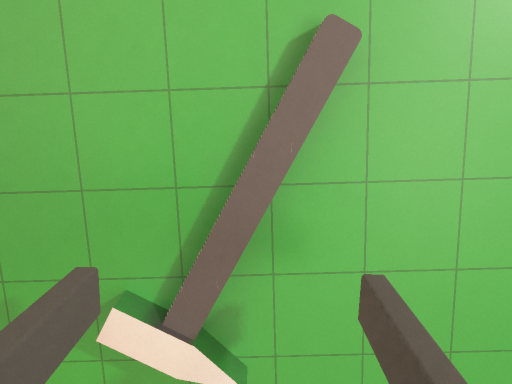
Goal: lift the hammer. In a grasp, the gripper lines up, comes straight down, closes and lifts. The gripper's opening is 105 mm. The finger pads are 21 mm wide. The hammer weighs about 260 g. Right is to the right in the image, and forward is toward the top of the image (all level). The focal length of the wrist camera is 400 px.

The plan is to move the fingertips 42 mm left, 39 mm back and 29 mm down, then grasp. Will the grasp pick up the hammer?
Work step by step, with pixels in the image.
Open fingertips: (44, 338) and (255, 343)
Their height above the table: 28 mm
Way in: clear.
Between the pads: nothing. They close 7 mm short of it.
Answer: No

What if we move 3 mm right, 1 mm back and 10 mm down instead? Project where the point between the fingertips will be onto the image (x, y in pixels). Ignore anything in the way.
(239, 285)

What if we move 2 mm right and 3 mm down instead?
(235, 290)

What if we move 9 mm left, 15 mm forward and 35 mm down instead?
(215, 232)
